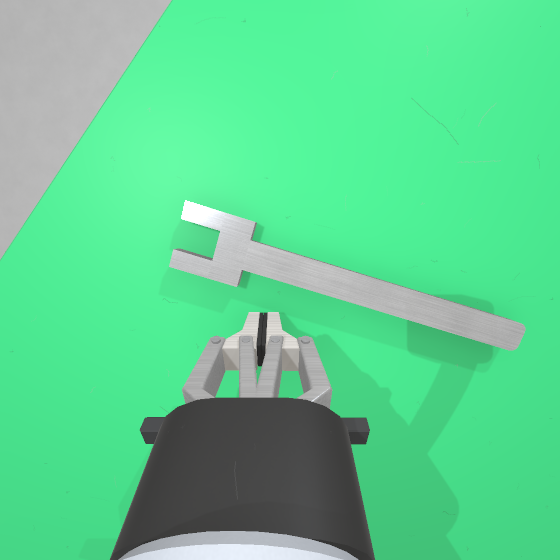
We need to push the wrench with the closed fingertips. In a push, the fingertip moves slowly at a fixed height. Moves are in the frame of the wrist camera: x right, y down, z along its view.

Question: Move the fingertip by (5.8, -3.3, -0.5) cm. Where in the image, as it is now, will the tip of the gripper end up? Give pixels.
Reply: (364, 267)

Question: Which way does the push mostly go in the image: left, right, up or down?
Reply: right

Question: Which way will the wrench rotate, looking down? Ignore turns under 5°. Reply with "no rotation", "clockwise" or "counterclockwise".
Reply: no rotation

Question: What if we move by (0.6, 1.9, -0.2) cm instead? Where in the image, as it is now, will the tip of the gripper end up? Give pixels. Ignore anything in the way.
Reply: (273, 355)

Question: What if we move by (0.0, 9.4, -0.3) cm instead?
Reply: (263, 483)
